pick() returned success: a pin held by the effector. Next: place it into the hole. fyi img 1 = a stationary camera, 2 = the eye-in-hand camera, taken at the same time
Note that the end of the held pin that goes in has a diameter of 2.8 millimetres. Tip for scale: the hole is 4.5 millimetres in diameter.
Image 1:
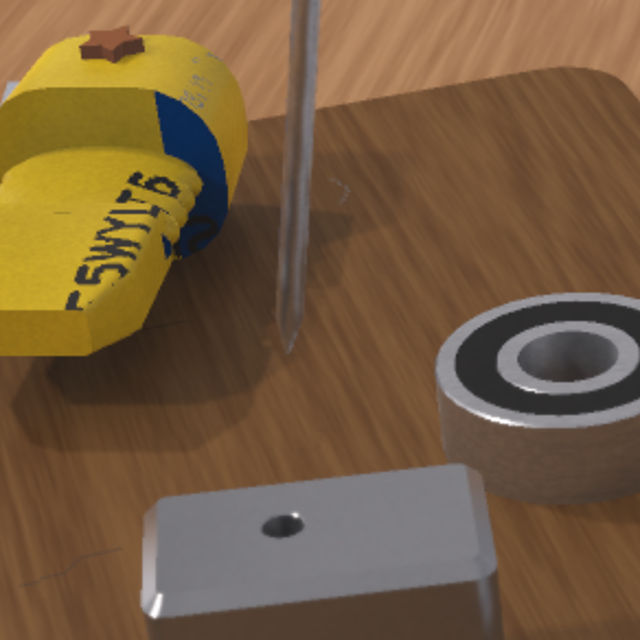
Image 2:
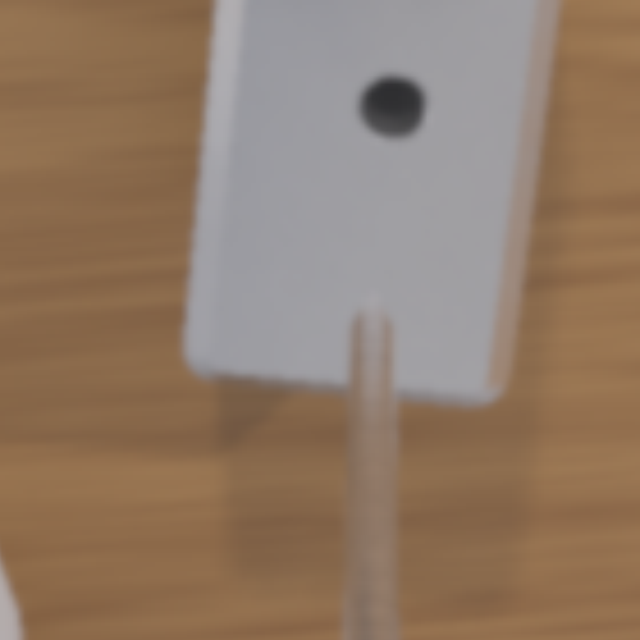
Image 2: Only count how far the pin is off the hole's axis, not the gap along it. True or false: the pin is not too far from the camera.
False
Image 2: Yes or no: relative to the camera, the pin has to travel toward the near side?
Yes
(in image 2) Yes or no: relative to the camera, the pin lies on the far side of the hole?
Yes
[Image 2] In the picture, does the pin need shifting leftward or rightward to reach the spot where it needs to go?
It needs shifting rightward.
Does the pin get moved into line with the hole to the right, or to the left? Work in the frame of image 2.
right
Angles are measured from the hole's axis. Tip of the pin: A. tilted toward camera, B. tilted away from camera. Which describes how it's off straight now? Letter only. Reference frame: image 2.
A
